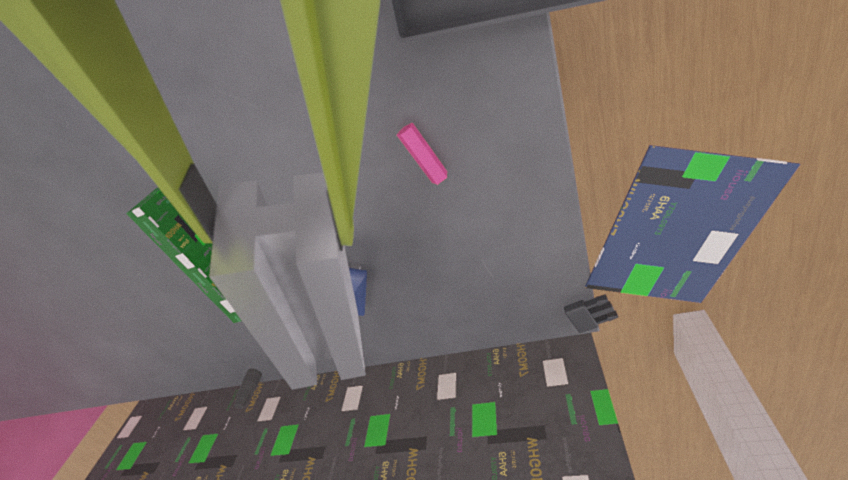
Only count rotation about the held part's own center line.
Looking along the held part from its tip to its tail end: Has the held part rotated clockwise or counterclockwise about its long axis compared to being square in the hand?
clockwise

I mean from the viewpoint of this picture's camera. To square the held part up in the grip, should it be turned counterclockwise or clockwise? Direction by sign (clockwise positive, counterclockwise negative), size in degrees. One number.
+12
